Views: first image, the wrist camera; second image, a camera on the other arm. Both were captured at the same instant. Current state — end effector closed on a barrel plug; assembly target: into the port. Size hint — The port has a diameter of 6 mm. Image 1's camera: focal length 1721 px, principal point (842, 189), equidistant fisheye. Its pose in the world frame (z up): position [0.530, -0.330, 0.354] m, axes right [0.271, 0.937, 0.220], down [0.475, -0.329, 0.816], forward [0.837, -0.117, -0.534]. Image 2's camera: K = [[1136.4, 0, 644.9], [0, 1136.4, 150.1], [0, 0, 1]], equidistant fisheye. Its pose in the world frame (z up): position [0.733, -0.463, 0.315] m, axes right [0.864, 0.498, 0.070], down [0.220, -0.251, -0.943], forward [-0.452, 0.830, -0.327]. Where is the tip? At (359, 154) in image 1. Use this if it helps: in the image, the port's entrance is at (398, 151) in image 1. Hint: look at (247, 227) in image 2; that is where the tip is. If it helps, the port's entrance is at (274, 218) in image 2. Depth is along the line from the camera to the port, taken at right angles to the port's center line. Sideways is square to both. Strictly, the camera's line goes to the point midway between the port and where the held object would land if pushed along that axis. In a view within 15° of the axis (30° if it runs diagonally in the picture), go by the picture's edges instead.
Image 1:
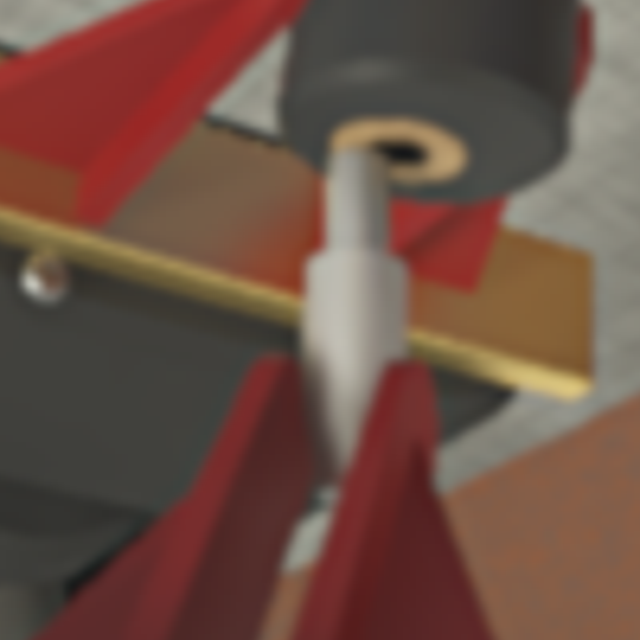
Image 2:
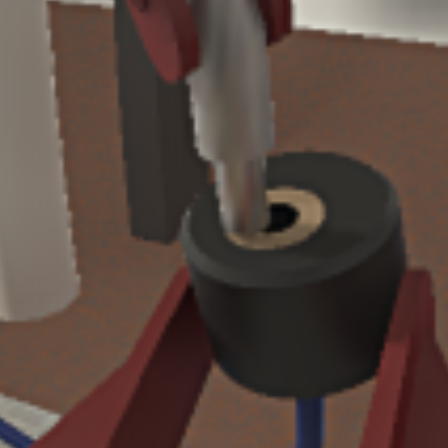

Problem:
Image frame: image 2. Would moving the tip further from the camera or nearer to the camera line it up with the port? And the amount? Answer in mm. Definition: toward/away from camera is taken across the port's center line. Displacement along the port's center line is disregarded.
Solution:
1.1 mm further
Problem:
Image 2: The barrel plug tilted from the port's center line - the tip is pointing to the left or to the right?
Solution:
Left
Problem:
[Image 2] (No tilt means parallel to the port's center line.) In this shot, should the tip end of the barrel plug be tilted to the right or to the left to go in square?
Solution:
It should be tilted to the right.
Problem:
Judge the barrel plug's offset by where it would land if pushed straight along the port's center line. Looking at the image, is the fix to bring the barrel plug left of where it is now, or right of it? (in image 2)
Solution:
The fix is to bring it right.
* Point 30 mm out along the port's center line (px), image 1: (367, 483)
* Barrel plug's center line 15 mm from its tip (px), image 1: (355, 313)
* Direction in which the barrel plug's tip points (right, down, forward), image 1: [-0.09, -0.90, 0.43]
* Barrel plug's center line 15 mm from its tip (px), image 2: (232, 110)
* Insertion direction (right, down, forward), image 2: [-0.01, 0.84, 0.55]
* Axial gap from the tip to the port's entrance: 0.3 mm
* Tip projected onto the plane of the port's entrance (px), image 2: (247, 229)
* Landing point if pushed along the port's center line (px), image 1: (360, 151)
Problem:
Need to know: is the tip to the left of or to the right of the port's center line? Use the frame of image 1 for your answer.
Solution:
Left
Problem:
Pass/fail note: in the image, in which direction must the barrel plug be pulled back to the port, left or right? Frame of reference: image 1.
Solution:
Right
